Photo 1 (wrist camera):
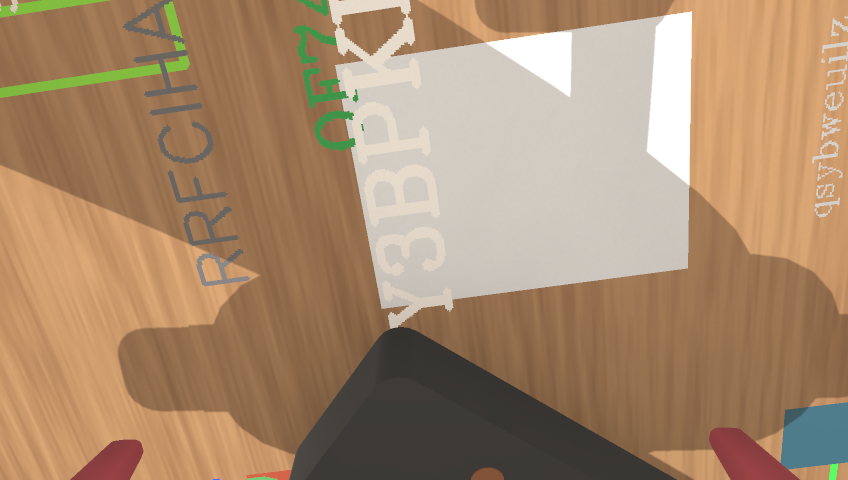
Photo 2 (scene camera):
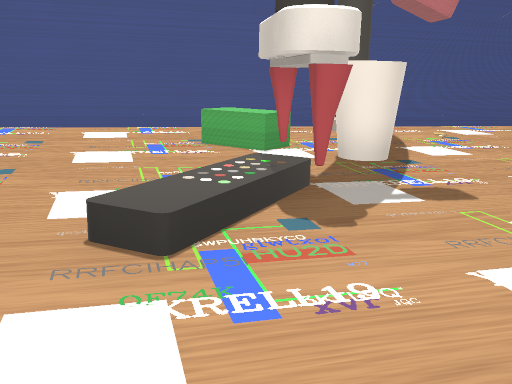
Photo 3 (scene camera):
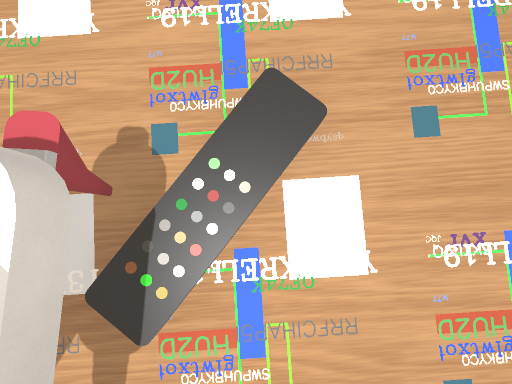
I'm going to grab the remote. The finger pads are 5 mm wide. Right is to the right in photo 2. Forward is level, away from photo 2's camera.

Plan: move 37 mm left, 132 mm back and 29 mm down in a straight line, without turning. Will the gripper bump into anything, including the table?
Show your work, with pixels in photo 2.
Path of the gripper's tip: (298, 151) to (241, 249)
Height above the table: 25 mm to -4 mm
After 33 mm, a finger hits the remote at (271, 154).
Answer: Yes.
